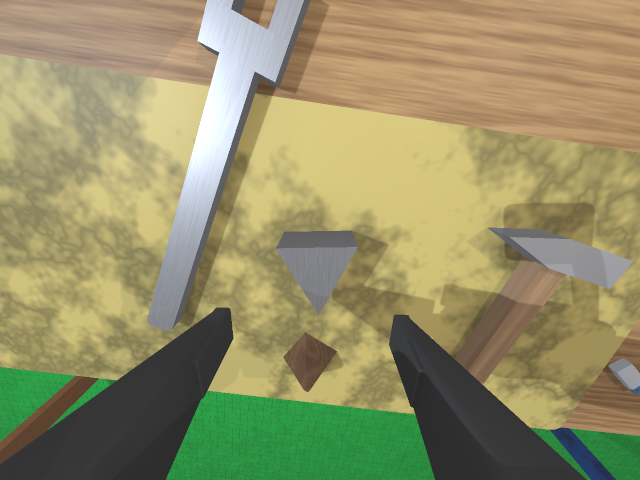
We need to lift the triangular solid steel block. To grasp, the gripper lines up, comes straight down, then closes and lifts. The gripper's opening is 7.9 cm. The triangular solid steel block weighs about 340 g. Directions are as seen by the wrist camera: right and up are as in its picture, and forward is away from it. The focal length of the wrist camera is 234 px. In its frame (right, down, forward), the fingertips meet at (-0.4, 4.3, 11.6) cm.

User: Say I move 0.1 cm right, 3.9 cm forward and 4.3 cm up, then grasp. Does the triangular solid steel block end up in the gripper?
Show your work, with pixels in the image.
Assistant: Open fingertips: (255, 238) and (374, 242)
Their height above the table: 2.2 cm
Way in: clear.
The fingers overlap it by 1.3 cm from their tips.
Width at the pads: 4.9 cm
Once gripped, the pads press on it head-on.
Weight: about 340 g
Center of mass: (318, 260), 1.5 cm horizontally from the middle of where it's gripped
The pads can hold that.
Answer: Yes.
